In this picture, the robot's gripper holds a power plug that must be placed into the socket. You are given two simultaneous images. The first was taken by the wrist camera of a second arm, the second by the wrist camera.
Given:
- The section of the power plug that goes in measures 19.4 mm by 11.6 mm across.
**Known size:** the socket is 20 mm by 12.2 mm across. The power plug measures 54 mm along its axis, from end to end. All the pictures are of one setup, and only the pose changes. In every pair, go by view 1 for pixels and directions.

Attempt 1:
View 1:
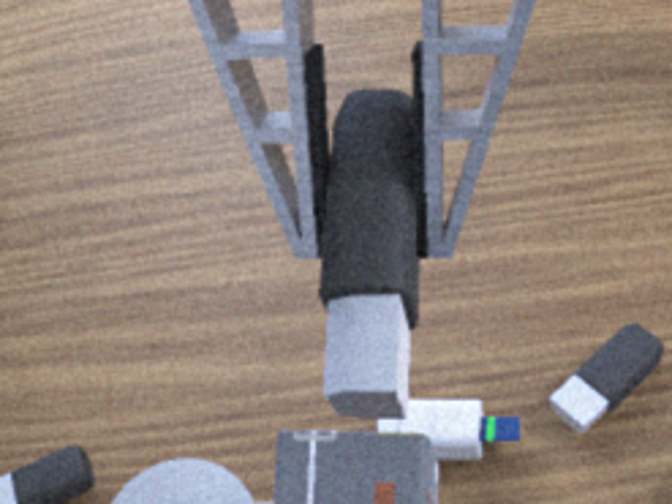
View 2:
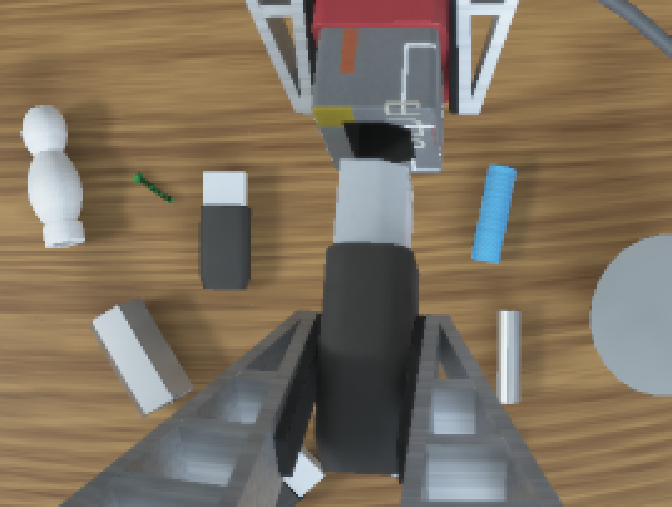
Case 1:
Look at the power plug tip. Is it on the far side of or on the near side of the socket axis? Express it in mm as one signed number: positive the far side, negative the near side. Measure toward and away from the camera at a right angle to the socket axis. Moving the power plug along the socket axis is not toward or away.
0
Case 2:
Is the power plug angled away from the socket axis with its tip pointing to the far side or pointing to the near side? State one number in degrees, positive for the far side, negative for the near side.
0
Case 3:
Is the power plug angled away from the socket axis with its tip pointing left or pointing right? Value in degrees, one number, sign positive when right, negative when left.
0
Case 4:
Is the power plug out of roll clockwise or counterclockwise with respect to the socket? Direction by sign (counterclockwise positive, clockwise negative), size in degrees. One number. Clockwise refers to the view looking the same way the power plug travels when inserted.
0

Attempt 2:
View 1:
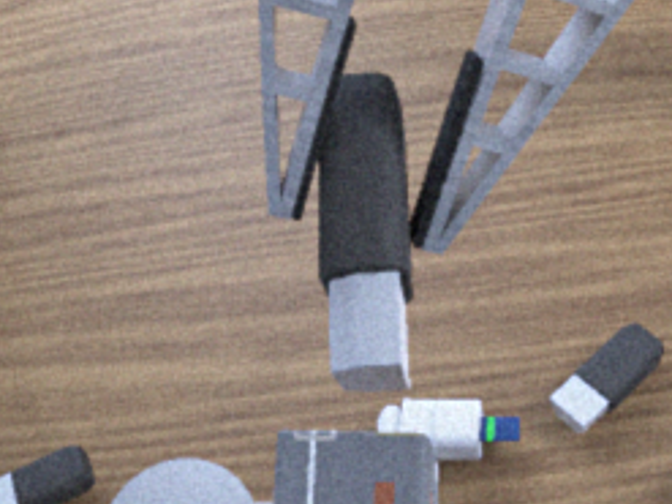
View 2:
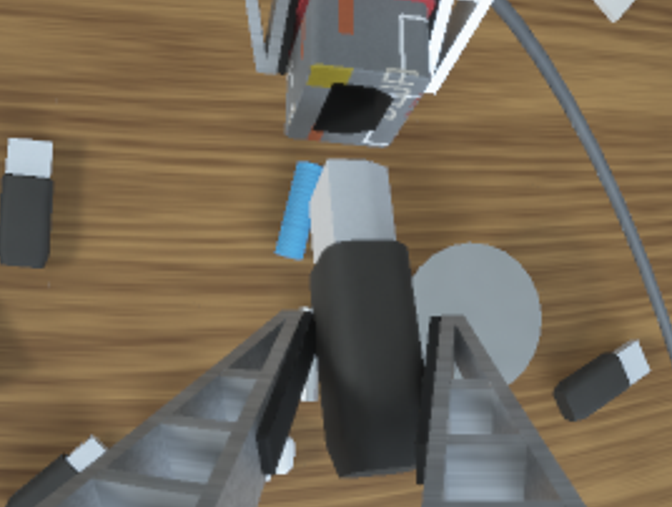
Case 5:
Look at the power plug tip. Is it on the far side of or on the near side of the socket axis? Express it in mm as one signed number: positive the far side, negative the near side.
5
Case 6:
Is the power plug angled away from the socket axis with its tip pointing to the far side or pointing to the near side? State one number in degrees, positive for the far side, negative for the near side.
2
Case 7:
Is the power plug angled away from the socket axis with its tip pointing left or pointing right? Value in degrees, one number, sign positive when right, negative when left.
5
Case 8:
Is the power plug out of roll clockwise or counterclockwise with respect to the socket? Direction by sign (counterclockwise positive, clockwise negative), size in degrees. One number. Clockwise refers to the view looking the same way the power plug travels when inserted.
1
